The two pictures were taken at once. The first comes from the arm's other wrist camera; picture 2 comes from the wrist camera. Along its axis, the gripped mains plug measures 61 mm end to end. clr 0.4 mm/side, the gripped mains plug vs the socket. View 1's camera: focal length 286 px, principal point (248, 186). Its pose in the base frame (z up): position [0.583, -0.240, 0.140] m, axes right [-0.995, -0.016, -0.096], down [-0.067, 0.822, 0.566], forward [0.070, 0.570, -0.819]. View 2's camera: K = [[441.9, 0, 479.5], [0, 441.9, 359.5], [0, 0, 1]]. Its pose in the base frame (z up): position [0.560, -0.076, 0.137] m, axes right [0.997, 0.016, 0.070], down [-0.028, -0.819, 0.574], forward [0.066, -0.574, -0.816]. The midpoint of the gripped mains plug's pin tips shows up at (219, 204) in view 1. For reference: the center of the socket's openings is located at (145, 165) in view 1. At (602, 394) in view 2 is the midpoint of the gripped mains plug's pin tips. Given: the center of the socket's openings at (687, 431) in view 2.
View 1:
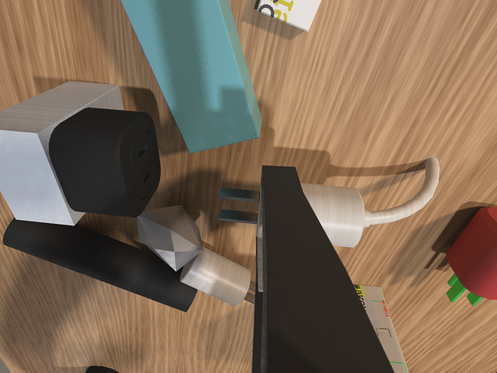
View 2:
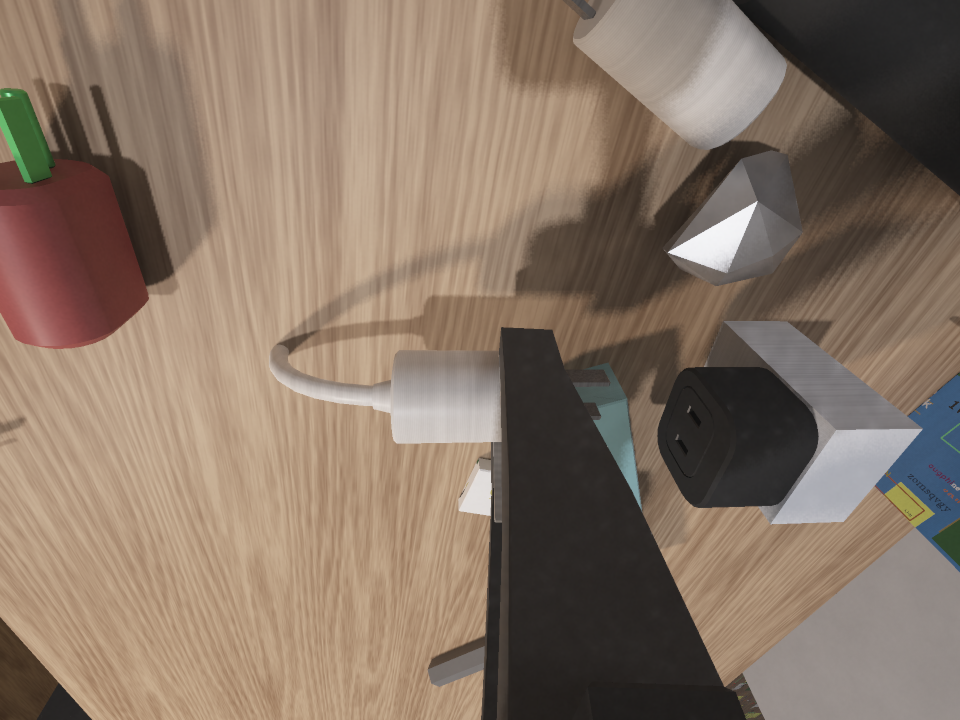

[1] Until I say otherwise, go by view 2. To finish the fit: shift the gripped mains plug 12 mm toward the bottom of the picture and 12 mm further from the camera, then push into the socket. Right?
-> Yes. It's already straight, so go ahead.
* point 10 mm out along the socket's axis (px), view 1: (168, 167)
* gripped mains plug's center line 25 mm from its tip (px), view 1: (274, 209)
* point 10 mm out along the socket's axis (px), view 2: (658, 432)
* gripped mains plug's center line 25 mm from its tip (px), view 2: (519, 395)
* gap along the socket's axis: 32 mm
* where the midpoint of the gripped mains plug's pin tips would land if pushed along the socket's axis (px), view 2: (706, 394)
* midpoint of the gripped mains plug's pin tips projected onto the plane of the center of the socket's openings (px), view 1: (150, 197)
